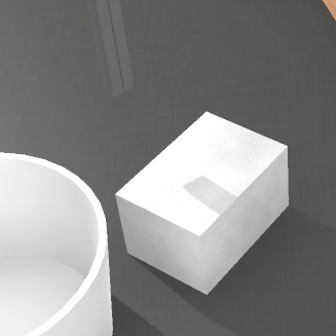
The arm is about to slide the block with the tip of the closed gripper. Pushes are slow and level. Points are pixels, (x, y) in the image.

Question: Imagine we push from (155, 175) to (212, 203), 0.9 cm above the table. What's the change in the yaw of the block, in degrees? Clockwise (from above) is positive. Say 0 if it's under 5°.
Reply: 23

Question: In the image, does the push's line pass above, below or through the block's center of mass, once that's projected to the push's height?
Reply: Above it

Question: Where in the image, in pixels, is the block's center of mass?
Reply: (206, 200)

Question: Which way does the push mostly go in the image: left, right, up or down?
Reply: right
